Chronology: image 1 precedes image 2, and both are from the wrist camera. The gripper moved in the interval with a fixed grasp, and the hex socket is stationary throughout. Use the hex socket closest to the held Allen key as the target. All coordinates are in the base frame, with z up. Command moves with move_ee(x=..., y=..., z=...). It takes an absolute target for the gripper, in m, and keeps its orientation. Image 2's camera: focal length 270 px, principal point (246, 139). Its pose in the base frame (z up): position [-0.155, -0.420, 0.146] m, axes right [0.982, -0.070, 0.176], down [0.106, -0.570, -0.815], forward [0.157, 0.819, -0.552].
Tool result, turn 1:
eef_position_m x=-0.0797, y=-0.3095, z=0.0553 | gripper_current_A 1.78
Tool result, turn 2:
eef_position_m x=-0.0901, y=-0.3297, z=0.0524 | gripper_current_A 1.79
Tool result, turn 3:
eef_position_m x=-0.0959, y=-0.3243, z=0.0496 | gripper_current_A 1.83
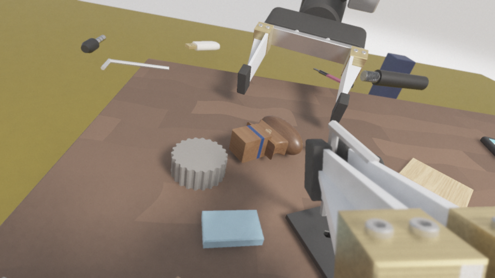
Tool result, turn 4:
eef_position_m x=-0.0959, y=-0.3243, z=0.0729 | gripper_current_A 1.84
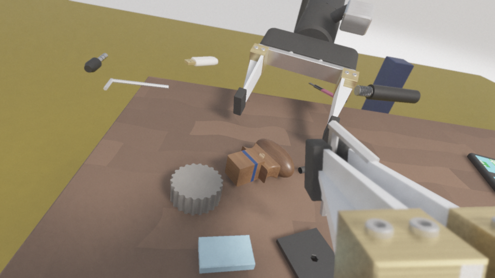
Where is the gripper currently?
x=-0.0959, y=-0.3243, z=0.0729
